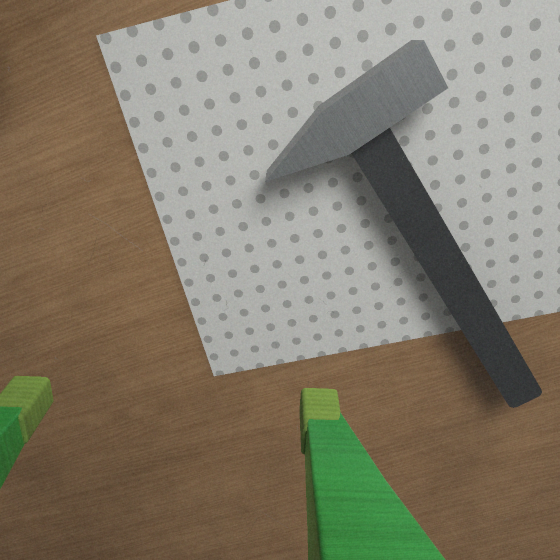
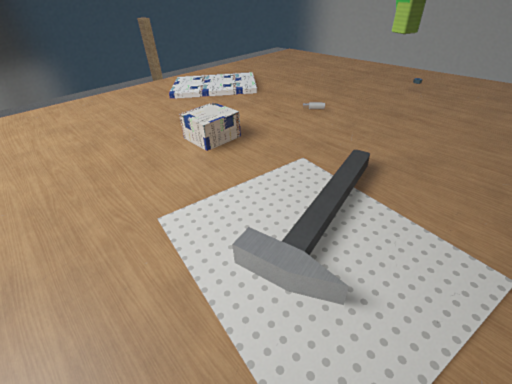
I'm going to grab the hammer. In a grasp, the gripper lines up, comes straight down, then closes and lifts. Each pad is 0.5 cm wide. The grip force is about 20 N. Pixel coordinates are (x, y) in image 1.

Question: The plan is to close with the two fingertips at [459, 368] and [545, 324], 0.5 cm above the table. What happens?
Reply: It swings in the fingers, since they grip too far from its center of mass.
